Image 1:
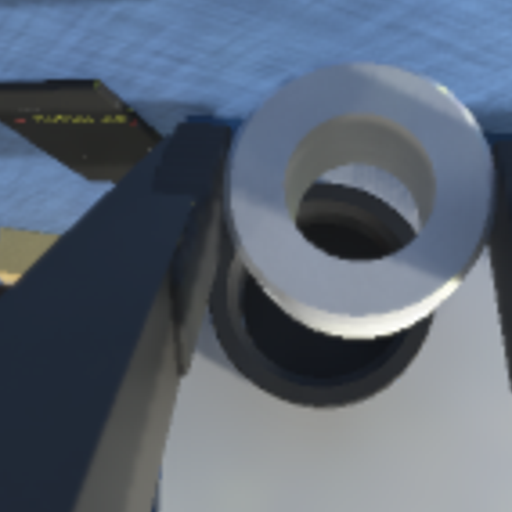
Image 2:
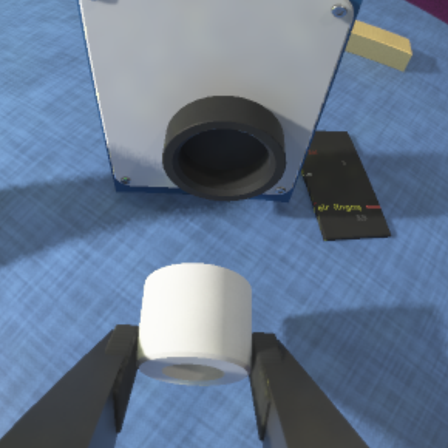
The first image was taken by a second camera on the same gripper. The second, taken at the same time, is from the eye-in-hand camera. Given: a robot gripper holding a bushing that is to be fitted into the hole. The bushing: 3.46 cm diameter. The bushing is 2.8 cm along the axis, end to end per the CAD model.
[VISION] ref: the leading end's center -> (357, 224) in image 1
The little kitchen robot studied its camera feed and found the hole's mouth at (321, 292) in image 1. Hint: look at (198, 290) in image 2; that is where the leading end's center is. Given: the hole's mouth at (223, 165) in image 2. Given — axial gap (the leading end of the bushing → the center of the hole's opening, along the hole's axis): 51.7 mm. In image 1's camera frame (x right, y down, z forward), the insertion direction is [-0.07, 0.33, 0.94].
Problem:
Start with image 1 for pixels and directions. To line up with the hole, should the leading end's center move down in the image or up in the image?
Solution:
Down

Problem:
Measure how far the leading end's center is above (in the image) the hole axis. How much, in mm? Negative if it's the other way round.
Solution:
+2

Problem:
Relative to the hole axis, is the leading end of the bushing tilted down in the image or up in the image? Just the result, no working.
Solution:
Up

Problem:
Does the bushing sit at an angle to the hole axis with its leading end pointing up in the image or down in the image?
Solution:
Up
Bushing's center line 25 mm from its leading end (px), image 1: (359, 190)
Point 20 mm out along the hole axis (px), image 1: (318, 275)
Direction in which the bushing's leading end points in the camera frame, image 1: [-0.07, 0.28, 0.96]
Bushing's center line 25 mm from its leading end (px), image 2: (193, 364)
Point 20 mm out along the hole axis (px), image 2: (222, 207)
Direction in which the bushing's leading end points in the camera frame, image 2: [0.04, -0.93, 0.38]
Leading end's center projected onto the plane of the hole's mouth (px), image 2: (206, 168)
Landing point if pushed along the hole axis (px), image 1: (354, 281)
